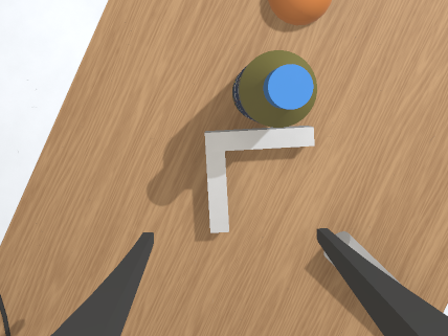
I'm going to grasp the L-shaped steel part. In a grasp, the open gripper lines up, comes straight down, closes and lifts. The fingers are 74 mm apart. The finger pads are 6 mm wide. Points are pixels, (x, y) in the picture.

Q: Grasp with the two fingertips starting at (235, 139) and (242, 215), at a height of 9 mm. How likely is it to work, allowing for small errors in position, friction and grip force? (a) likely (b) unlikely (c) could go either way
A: b
